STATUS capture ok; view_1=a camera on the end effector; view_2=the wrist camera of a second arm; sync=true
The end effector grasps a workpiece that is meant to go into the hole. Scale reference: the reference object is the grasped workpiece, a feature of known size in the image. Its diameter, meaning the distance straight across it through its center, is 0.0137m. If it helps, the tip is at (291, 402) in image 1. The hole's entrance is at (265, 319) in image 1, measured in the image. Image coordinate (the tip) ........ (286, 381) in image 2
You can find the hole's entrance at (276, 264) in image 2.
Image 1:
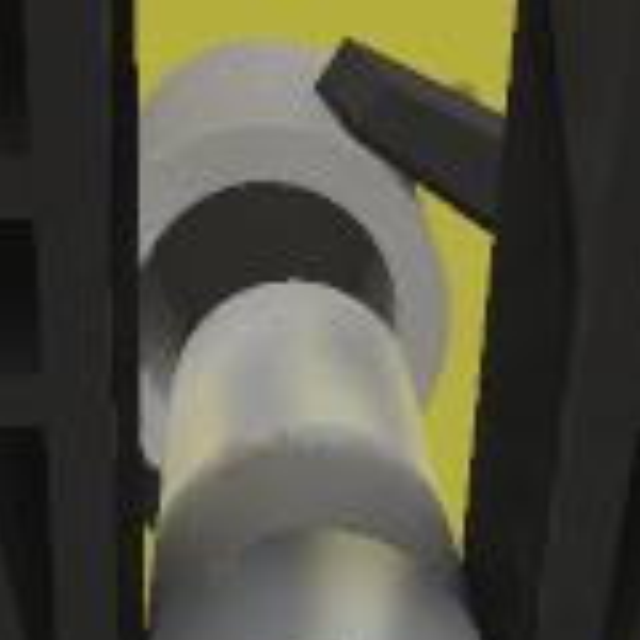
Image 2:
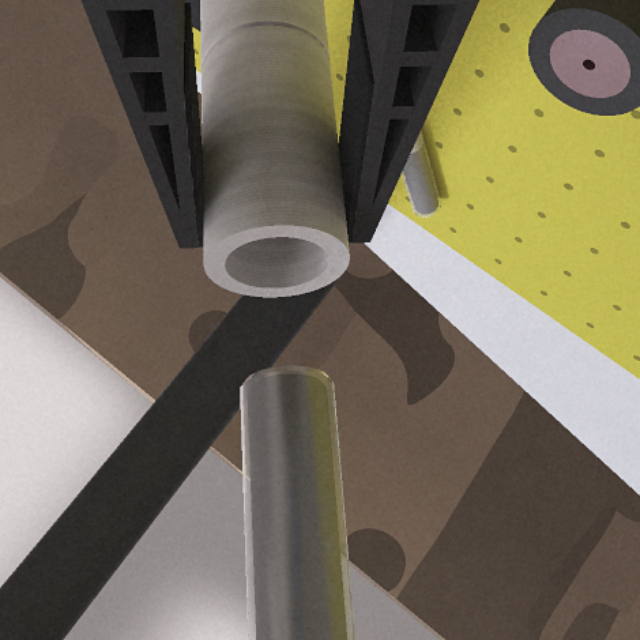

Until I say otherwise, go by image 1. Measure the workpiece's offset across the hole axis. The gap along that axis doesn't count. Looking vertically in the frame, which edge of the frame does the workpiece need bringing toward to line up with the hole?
The top edge
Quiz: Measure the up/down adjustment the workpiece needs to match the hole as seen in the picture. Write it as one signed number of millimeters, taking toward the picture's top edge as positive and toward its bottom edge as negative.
+1.3 mm
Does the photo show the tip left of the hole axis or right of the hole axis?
right
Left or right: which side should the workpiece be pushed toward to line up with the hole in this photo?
left
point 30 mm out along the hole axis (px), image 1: (269, 409)
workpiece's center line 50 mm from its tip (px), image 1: (308, 618)
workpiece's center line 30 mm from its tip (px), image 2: (299, 597)
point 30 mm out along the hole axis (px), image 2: (287, 447)
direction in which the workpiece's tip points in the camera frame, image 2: [-0.05, -0.90, 0.44]
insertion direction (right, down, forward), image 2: [-0.05, -0.90, 0.44]
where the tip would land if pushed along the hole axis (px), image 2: (279, 258)
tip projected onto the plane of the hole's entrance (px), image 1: (287, 340)
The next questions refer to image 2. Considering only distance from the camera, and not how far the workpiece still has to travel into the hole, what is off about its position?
It is too close to the camera
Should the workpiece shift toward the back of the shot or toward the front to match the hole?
Toward the back
